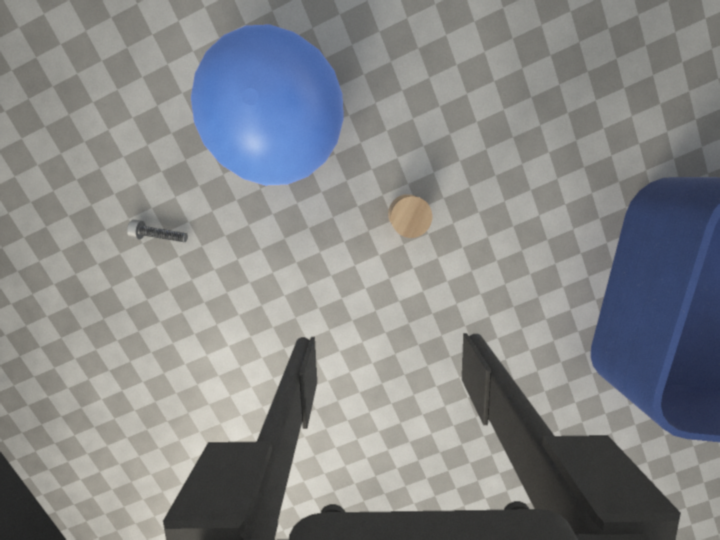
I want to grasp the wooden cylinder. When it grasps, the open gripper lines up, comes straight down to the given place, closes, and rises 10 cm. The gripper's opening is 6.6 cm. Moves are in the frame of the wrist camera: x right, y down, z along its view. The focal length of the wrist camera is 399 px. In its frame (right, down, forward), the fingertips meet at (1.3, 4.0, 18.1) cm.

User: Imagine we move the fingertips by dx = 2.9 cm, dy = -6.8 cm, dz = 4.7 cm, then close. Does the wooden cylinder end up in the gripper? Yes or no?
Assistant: Yes

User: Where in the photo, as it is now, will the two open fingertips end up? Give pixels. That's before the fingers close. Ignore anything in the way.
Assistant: (375, 221) and (491, 218)
